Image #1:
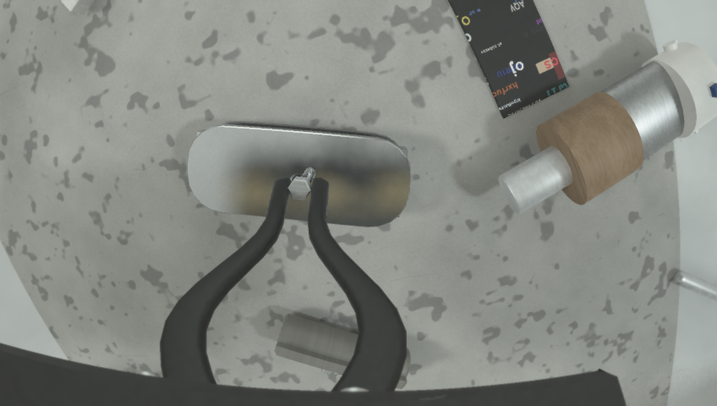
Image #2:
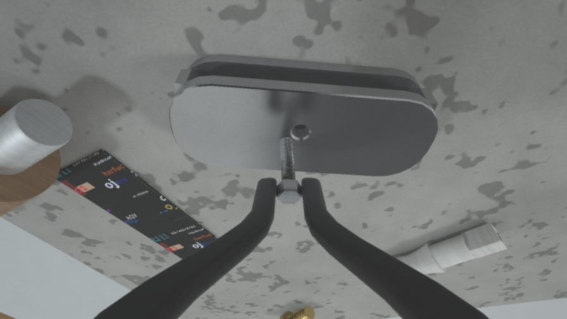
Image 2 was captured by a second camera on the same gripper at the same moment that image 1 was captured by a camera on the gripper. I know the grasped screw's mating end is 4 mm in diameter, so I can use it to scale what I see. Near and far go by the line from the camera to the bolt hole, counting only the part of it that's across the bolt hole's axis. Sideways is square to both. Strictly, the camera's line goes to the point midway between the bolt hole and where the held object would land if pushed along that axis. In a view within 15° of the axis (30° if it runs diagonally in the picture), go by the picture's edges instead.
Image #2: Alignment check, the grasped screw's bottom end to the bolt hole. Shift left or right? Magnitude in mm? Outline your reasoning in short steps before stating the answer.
Tip at (286, 141), bolt hole at (300, 132)
Gap along the axis ≈ 0.4 mm
Pushed straight in, it lands at (286, 140)
Its miss has a component of 14.1 px left
Scale that way ≈ 3.2 px/mm
Offset = 14.1 / 3.2 = 4.4 mm
Answer: 4.4 mm right
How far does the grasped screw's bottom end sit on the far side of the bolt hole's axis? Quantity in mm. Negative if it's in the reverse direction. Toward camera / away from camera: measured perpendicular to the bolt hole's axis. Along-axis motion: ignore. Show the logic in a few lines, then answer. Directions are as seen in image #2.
Image #2: tip at (286, 141), bolt hole at (300, 132)
Image #1: tip at (310, 173), bolt hole at (298, 182)
Let g be the gap along the axis, d the offset away from image #2's camera, and s the offset to the right in image #2
s ≈ -4.4 mm
In image #2 it looks 2.6 mm out along the axis: 0.64 g + 0.77 d + 0.03 s = 2.6
In image #1 it looks -4.8 mm out along the axis: 0.28 g - 0.81 d + 0.52 s = -4.8
Solving: g = 0.4 mm, d = 3.2 mm
Answer: 3.2
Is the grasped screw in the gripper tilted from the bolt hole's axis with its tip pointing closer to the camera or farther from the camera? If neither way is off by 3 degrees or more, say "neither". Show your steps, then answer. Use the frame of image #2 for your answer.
Tip at (286, 141)
20 mm back along its center line: (289, 190)
If it were straight, that would be at (286, 191)
The difference has a component of 0.3 px closer to the camera
At about 2.36 px/mm, that's 0.3 / 2.36 = 0.1 mm
Its rear end leans asin(0.1 / 20) = 0° that way
Answer: neither
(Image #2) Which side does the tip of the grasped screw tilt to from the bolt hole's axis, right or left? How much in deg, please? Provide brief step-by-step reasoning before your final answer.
Tip at (286, 141)
20 mm back along its center line: (289, 190)
If it were straight, that would be at (286, 191)
The difference has a component of 2.6 px right
At about 3.71 px/mm, that's 2.6 / 3.71 = 0.7 mm
Its rear end leans asin(0.7 / 20) = 2° that way, so its tip points left
Answer: 2 degrees left
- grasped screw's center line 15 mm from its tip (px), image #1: (303, 183)
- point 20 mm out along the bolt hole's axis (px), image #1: (289, 197)
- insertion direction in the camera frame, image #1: [0.00, -0.29, 0.96]
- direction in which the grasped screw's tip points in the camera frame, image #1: [0.03, -0.29, 0.96]
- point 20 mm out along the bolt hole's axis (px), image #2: (302, 181)
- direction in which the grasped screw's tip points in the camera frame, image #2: [-0.03, -0.70, 0.71]
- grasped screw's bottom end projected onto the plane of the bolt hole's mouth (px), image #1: (310, 172)
